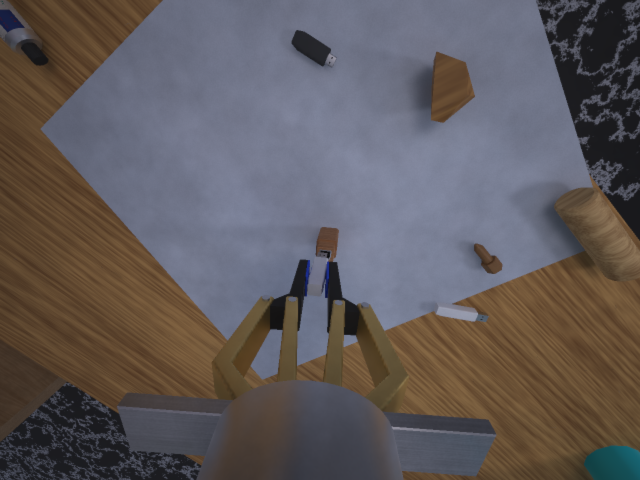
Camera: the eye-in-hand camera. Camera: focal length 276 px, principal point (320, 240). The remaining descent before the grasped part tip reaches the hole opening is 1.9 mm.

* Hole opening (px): (325, 255)
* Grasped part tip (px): (322, 256)
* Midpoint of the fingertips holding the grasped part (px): (317, 270)
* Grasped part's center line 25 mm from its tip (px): (319, 270)
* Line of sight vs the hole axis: 26.2 degrees
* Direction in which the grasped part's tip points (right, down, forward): [0.11, -0.39, 0.91]
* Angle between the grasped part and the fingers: 4.9 degrees
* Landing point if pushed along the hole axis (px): (322, 255)
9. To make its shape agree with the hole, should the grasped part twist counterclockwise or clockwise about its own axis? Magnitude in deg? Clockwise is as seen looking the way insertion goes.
Can't tell exactly from this view: somewhere between 13.0 degrees clockwise and 16.0 degrees counterclockwise. A closer look or another angle would help.
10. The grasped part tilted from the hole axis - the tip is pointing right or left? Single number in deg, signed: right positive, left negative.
0.3
